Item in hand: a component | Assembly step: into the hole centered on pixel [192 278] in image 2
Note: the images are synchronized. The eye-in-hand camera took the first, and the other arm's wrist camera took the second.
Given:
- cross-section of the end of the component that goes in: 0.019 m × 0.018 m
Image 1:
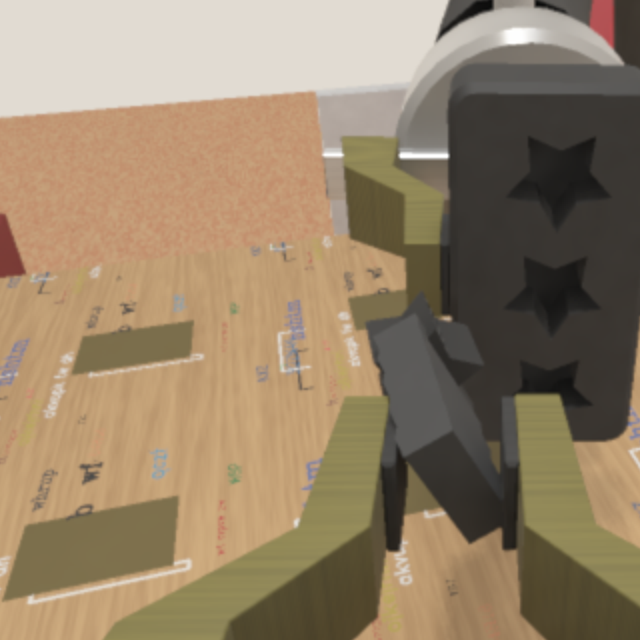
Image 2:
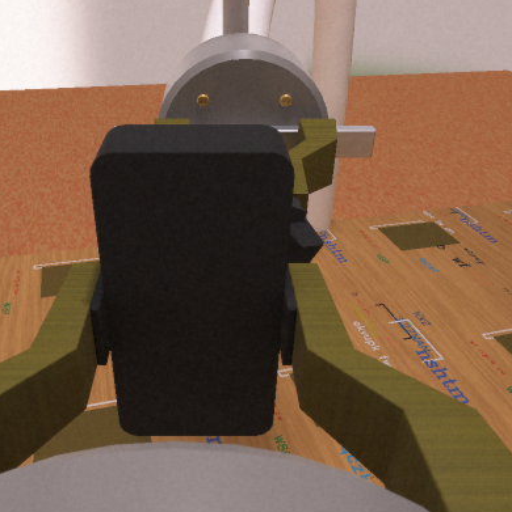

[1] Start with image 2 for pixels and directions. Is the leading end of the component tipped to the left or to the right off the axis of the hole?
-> Right
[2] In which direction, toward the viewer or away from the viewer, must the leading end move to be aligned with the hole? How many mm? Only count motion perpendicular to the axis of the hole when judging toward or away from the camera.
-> 6 mm toward
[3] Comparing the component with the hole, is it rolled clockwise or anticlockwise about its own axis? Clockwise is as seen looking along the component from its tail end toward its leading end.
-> Anticlockwise
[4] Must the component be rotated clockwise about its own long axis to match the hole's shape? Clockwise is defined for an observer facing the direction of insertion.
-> Yes
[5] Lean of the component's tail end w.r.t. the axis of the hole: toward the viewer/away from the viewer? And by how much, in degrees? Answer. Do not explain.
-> 2° toward
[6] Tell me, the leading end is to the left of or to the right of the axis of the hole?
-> Right
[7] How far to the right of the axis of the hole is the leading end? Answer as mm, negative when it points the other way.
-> 26
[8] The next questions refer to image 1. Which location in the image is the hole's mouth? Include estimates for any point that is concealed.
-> [553, 294]
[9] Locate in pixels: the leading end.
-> [414, 336]
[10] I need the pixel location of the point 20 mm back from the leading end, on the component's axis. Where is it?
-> [432, 397]
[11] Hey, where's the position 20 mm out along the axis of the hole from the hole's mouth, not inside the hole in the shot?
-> [563, 349]
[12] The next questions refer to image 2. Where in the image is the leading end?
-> [292, 262]
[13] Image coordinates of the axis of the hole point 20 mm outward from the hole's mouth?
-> [194, 234]
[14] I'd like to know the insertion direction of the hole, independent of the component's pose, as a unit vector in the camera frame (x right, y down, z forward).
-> [0.00, 0.47, -0.88]
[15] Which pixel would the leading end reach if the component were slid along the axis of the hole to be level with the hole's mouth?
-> [298, 287]
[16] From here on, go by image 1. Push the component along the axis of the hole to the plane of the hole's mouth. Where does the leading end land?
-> [417, 307]
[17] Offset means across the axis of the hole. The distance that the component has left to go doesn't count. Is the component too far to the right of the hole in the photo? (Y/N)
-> N
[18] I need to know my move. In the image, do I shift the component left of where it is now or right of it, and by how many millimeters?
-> Right of it, 27 mm
